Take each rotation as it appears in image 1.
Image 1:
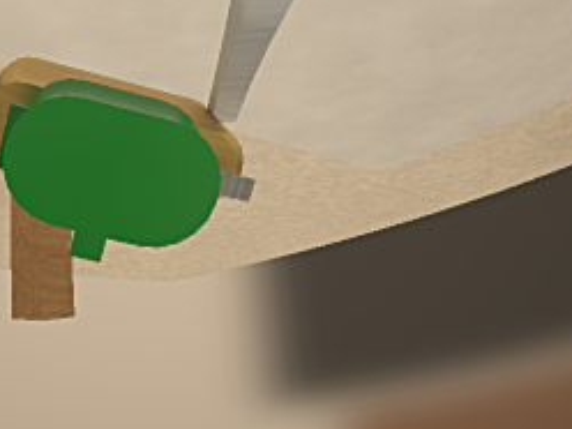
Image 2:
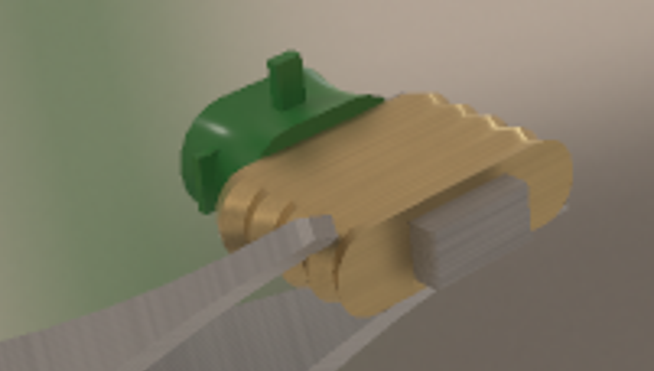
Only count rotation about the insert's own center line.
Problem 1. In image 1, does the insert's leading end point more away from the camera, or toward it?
away
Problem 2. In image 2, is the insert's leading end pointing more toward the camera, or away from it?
toward
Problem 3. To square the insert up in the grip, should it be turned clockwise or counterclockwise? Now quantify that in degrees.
counterclockwise, 17°
